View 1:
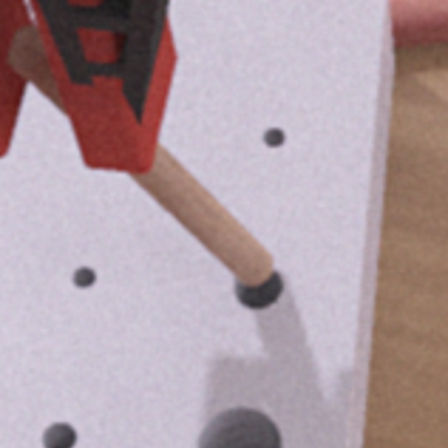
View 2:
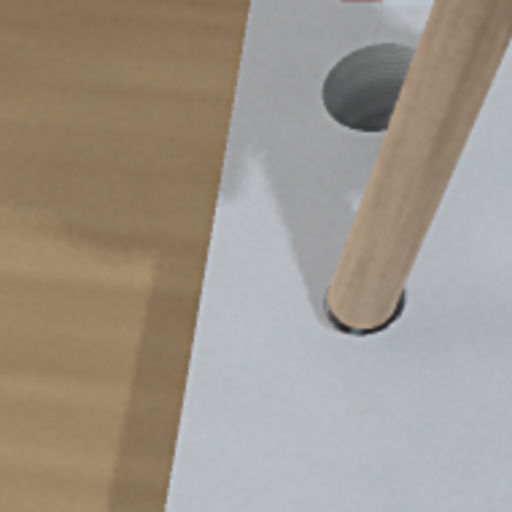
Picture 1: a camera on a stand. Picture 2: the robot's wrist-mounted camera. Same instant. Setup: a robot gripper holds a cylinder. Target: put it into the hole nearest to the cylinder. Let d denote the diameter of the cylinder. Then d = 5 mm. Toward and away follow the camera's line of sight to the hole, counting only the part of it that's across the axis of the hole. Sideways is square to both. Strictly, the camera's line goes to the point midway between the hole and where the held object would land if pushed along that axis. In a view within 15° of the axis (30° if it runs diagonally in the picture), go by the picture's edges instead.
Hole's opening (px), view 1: (257, 286)
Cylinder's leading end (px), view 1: (255, 267)
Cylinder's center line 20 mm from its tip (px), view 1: (174, 189)
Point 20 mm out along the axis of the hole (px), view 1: (237, 211)
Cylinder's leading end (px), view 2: (362, 297)
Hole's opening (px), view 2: (366, 298)
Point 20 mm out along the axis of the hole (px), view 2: (320, 132)
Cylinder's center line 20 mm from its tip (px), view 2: (427, 135)
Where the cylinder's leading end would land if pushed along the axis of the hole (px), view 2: (366, 315)
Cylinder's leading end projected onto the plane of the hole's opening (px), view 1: (257, 275)
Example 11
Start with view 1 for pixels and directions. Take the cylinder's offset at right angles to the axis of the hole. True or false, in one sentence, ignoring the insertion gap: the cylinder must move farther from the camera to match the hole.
False, it must not move farther from the camera.
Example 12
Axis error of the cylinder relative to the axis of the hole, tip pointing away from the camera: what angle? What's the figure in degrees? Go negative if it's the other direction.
-8
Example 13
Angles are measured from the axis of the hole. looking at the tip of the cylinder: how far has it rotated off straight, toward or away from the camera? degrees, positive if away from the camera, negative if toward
-8°
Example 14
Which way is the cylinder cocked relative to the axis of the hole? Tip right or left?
Right
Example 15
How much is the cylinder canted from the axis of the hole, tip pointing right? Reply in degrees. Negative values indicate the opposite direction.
19
